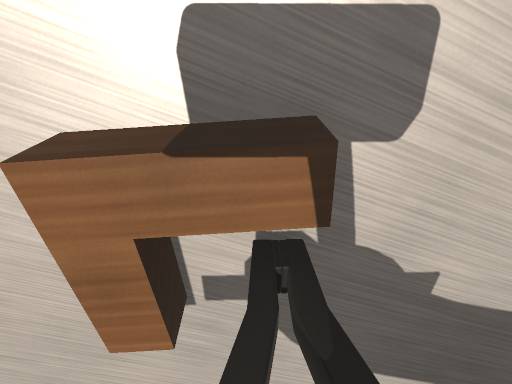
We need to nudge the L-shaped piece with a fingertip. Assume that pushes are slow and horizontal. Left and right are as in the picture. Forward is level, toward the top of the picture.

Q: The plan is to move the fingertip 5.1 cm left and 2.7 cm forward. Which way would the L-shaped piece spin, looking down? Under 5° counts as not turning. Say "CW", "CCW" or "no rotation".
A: no rotation

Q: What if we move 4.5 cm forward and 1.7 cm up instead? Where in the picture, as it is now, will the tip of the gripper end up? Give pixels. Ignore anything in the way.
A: (291, 164)

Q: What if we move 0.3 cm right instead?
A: (286, 252)
